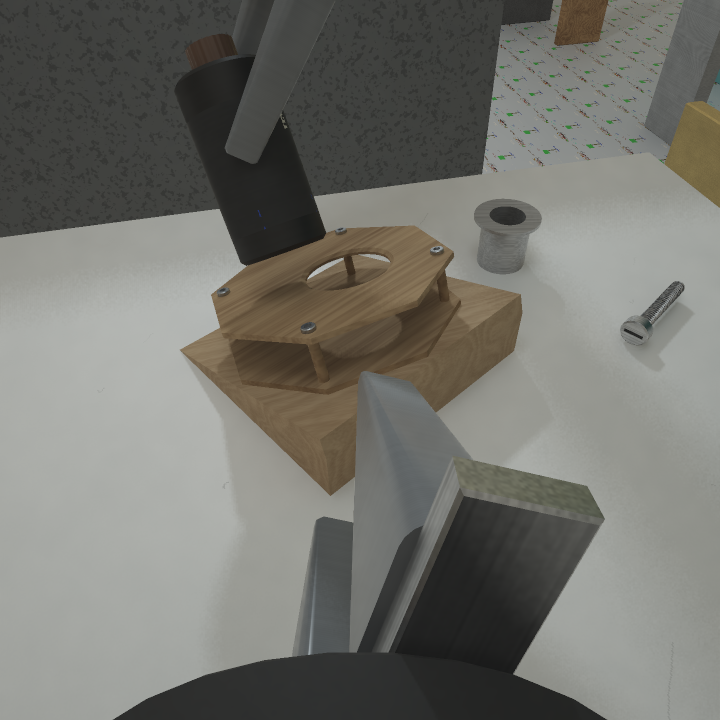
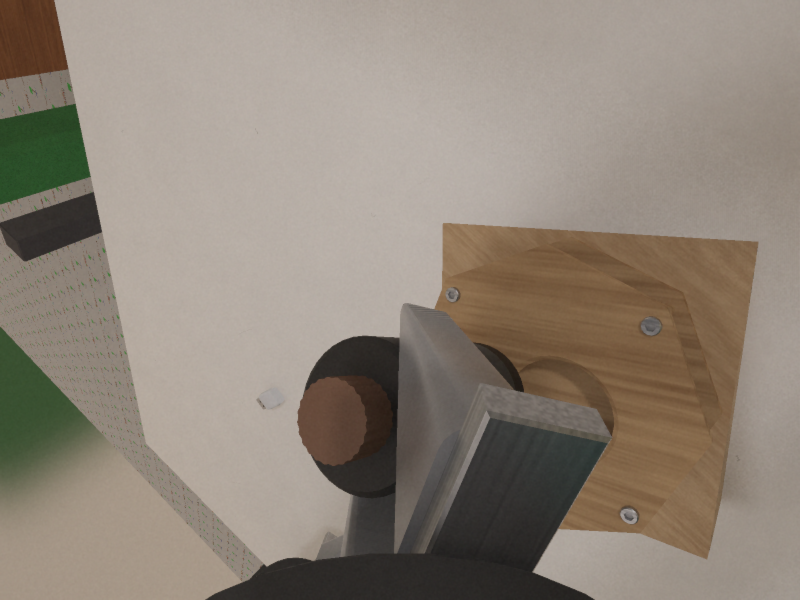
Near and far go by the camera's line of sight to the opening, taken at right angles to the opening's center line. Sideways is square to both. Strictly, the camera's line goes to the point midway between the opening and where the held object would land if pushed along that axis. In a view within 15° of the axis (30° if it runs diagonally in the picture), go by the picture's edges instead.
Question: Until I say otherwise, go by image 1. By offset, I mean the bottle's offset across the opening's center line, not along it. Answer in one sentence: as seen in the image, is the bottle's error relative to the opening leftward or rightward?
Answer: Its error is leftward.
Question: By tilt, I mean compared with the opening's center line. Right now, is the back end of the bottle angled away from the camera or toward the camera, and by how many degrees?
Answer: Away from the camera, 18.5 degrees
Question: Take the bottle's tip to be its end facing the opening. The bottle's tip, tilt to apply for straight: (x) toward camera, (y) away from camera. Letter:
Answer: y
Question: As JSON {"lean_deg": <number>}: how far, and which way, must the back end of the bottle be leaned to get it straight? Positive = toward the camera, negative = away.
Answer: {"lean_deg": 18.5}
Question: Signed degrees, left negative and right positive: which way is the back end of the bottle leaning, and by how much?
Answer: -4.1°
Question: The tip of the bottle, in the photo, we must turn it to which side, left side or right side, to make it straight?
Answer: left
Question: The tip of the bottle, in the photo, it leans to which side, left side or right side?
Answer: right
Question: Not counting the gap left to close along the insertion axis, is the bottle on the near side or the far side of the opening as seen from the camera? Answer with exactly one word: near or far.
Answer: near
